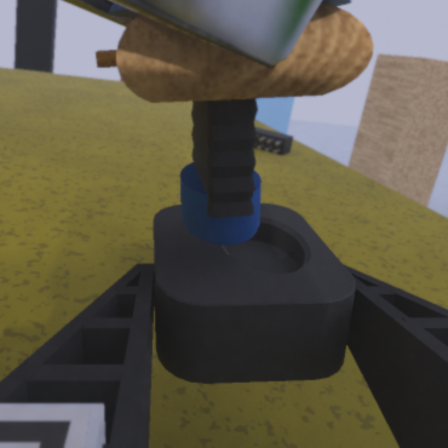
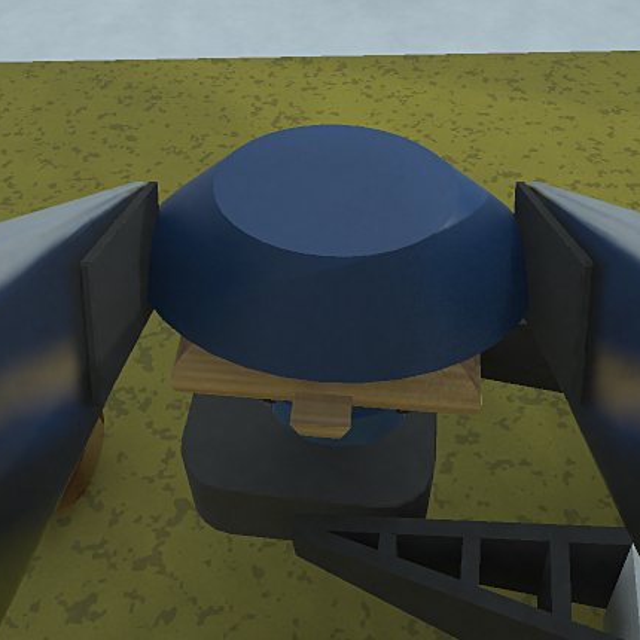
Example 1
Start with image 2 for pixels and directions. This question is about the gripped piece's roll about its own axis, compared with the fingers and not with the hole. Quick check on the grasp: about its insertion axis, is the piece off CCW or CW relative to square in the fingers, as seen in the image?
CW

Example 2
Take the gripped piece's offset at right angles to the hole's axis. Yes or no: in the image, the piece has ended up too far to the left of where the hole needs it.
No

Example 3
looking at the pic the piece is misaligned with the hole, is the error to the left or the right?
to the right

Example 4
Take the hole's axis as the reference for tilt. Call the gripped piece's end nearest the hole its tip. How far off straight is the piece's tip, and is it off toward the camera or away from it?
2°, away from the camera

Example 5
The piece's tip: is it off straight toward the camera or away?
Away, by 2°.

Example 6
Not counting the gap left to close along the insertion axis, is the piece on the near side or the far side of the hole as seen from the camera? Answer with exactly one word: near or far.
near

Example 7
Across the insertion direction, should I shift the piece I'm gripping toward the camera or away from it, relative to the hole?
I should shift it away from the camera.
